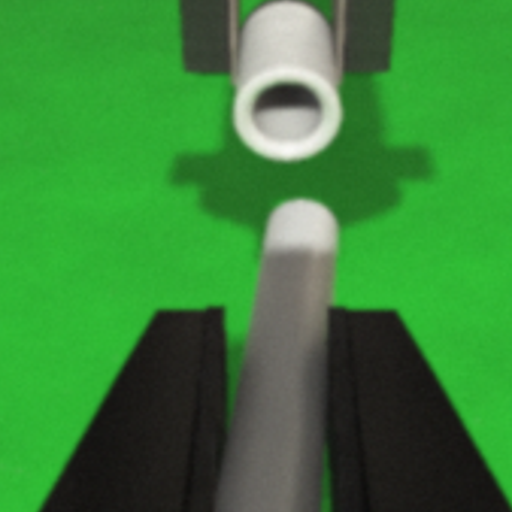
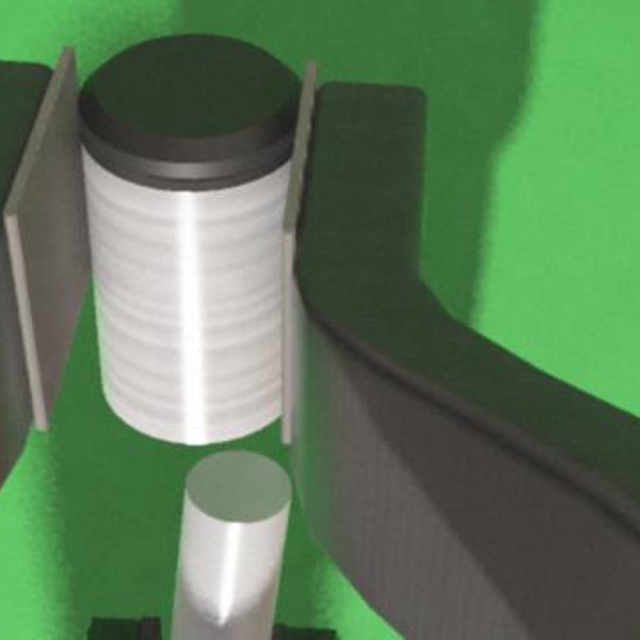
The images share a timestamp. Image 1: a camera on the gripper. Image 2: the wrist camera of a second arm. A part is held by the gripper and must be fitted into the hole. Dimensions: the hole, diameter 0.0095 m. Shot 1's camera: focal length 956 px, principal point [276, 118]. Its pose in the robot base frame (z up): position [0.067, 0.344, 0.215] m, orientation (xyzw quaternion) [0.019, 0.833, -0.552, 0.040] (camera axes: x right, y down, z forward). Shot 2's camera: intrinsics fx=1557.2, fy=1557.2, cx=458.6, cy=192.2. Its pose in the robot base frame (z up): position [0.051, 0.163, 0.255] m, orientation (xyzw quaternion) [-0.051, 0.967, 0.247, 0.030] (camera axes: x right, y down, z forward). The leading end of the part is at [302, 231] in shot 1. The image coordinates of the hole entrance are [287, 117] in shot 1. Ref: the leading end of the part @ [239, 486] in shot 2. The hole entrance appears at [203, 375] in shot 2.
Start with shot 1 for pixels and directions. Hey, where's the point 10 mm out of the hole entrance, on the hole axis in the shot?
[288, 159]

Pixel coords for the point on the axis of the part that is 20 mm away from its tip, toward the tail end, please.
[289, 339]

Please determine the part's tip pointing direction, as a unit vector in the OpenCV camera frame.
[0.09, -0.43, 0.90]

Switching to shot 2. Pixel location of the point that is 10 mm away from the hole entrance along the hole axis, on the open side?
[206, 473]

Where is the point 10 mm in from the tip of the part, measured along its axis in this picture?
[228, 575]

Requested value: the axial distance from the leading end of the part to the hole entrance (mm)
17.2

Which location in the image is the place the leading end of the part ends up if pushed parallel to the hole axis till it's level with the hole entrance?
[236, 325]

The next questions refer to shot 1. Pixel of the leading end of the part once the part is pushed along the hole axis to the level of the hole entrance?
[299, 152]

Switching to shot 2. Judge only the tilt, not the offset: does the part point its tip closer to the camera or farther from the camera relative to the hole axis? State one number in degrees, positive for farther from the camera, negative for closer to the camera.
+4

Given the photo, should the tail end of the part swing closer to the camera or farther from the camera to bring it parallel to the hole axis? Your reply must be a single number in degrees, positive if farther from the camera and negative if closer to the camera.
+4

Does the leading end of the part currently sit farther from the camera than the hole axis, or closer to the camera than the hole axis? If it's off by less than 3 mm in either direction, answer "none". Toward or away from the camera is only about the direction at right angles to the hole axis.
Farther

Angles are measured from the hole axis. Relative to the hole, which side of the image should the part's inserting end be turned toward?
Left

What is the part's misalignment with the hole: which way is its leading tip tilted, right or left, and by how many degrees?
Right, 6 degrees
